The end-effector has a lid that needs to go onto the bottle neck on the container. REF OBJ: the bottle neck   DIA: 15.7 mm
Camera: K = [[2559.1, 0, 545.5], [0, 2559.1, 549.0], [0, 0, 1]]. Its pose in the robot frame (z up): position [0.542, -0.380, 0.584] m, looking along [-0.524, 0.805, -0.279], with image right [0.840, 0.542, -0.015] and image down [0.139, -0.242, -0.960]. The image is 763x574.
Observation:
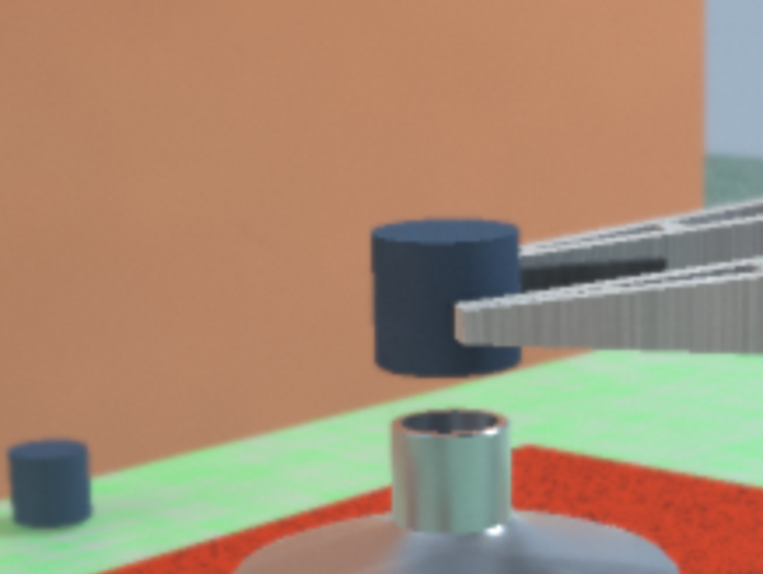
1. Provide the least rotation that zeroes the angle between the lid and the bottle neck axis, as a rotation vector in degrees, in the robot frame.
[0, 0, 0]

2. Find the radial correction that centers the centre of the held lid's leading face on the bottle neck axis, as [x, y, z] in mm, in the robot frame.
[-0.1, 0.1, 0.0]

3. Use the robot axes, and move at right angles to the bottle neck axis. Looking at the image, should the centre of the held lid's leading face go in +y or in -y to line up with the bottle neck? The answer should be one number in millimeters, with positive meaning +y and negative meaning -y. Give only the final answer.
0.1

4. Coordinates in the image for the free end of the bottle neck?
(449,421)

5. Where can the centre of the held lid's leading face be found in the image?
(448,362)

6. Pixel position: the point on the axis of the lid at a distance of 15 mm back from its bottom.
(445,247)

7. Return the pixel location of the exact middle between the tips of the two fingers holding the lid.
(429,305)

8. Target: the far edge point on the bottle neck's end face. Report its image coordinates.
(449,407)

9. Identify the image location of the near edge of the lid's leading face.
(448,378)

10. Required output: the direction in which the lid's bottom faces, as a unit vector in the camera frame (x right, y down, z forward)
[0.01, 0.96, 0.28]

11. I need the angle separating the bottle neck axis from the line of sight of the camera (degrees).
77 deg

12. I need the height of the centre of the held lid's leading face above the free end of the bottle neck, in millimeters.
7.8 mm

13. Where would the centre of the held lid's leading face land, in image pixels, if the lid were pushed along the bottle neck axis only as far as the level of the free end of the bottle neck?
(450,421)
